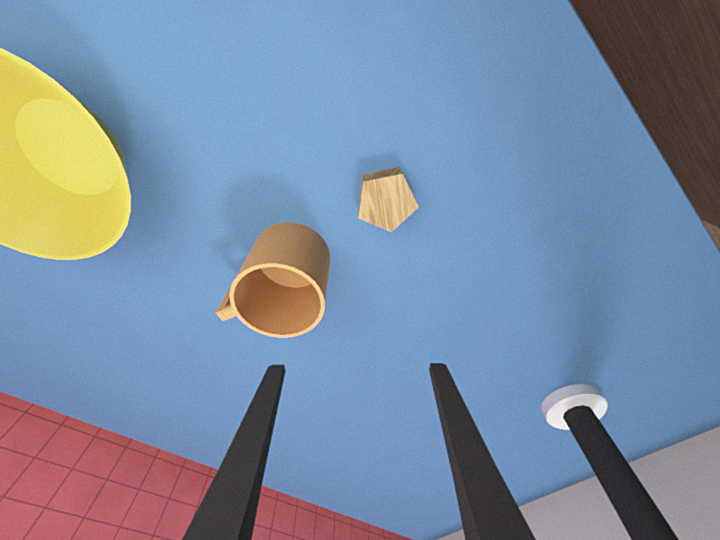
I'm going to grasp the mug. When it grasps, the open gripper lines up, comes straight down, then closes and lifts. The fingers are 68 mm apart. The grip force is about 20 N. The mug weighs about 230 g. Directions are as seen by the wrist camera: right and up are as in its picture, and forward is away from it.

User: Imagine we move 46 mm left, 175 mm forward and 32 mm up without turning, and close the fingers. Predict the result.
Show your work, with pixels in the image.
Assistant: Open fingertips: (279, 283) and (346, 283)
Their height above the table: 48 mm
Way in: clear.
The fingers overlap it by 35 mm from their tips.
Width at the pads: 4 mm
Once gripped, the pads press on it head-on.
Weight: about 230 g
Center of mass: (282, 275), 46 mm horizontally from the middle of where it's gripped
The pads can hold that.
Answer: It's held firmly, and lifts cleanly.

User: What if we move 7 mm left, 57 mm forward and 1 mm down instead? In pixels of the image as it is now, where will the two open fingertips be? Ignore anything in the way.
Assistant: (293, 342) and (399, 341)

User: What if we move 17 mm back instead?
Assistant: (275, 380) and (438, 378)

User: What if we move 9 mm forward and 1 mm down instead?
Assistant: (289, 364) and (425, 362)

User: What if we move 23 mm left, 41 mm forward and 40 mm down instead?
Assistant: (261, 414) and (376, 413)
